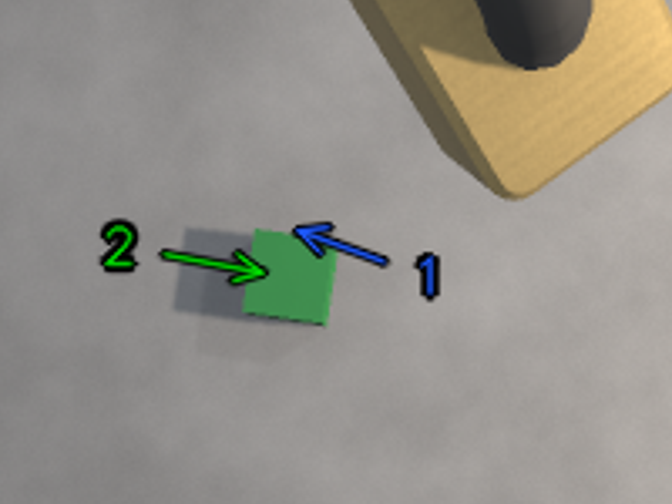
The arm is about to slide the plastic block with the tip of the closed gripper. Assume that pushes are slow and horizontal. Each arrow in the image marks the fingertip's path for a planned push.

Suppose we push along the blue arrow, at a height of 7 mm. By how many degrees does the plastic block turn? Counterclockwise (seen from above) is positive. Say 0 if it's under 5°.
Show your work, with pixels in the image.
The push goes from [384, 261] to [299, 230].
In the image, it goes mostly left.
The center of mass is at [291, 278].
The push's line passes above the center of mass.
Pushing left, above the center of mass, turns it counterclockwise.
Answer: 52
